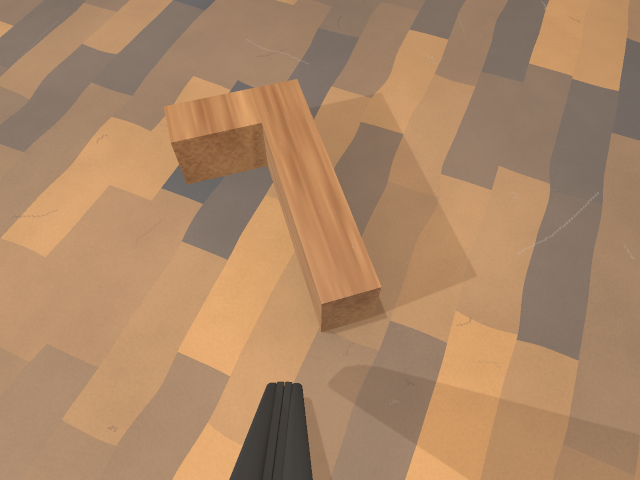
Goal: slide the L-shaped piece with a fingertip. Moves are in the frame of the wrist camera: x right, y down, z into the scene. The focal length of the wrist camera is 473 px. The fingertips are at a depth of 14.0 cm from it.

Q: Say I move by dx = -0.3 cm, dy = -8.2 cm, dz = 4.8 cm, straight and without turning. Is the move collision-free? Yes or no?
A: No

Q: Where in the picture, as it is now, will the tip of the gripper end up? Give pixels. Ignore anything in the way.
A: (287, 143)

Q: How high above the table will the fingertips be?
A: 1.4 cm

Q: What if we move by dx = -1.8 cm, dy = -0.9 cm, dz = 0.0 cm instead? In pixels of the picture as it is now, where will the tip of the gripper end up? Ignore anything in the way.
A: (224, 360)
